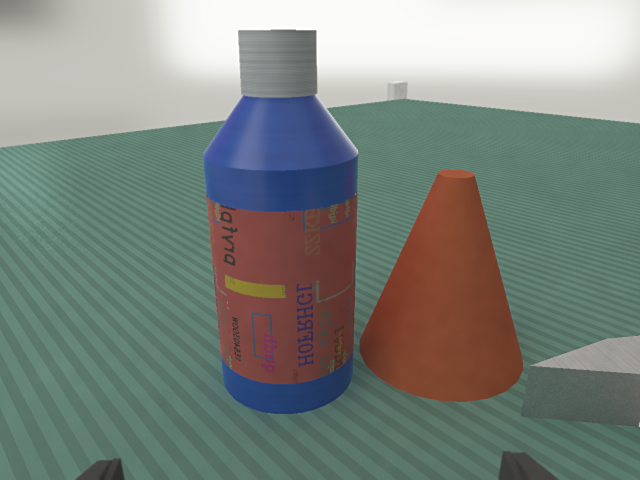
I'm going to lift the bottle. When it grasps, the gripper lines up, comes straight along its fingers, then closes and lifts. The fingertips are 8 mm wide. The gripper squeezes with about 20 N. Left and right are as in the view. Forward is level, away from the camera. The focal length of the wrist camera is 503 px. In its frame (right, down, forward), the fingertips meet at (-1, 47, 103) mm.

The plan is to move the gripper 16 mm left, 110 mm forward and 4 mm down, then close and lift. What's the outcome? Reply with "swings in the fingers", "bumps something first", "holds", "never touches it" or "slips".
holds
